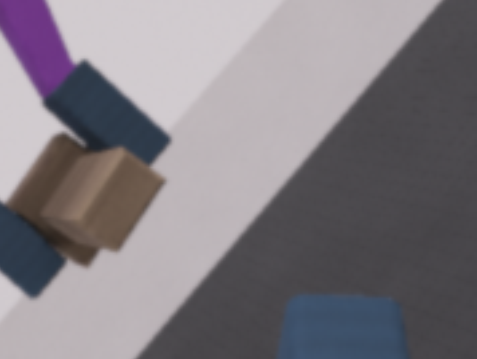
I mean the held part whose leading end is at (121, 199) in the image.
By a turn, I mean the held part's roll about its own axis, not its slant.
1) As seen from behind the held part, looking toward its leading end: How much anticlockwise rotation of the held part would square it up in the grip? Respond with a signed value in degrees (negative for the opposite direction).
6

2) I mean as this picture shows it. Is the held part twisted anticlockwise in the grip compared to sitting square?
Yes

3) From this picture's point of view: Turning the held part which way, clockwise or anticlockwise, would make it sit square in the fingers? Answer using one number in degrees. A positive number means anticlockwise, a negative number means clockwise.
-6
